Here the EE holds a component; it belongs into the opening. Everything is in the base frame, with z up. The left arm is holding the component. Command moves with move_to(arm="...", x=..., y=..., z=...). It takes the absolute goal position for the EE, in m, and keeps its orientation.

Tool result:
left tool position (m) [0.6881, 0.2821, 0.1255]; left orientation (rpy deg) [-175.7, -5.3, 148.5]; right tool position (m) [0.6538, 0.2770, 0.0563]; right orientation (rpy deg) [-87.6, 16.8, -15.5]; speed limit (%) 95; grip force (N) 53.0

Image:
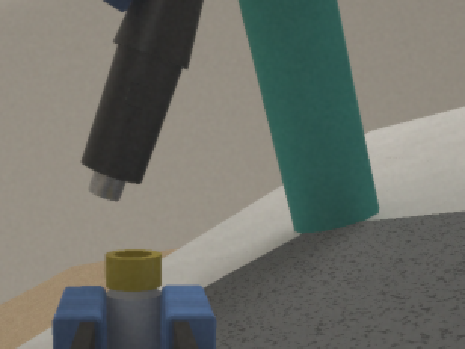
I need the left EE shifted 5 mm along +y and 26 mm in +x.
move_to(arm="left", x=0.7141, y=0.2871, z=0.1255)
